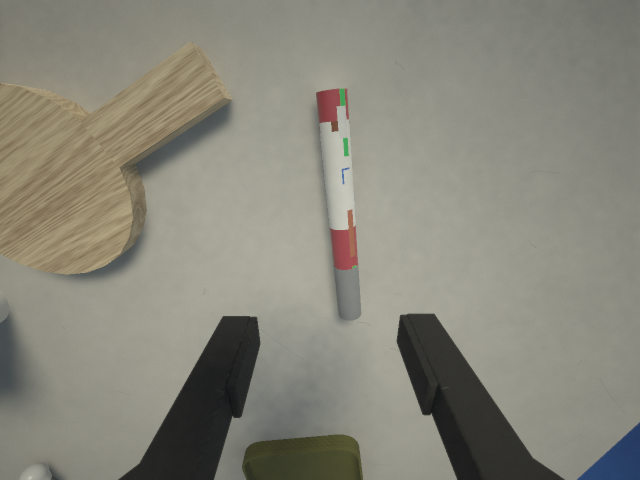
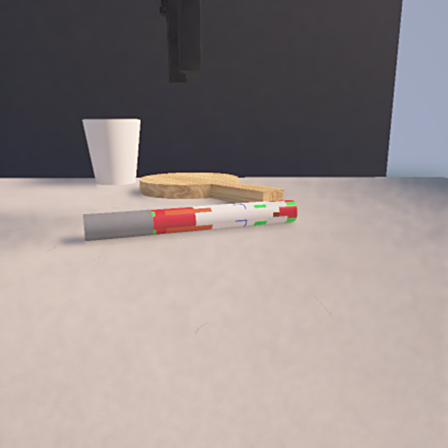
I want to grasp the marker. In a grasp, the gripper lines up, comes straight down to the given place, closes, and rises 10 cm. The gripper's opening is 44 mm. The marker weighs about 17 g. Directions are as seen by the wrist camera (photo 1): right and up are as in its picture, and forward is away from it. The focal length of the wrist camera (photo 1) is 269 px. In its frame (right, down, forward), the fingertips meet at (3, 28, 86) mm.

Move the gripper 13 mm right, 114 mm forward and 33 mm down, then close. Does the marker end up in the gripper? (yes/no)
no

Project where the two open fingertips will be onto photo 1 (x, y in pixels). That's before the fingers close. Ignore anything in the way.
(311, 322) and (370, 321)

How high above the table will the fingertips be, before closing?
5 mm

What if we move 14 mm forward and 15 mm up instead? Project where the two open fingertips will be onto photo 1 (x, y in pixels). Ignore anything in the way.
(267, 277) and (386, 276)

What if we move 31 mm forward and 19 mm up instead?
(275, 261) and (377, 260)

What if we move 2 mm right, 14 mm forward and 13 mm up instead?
(274, 282) and (392, 281)

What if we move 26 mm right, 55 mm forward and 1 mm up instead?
(332, 292) and (416, 291)

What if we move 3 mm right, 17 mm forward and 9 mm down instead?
(278, 338) and (393, 336)

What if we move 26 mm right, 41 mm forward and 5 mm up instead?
(335, 290) and (428, 289)
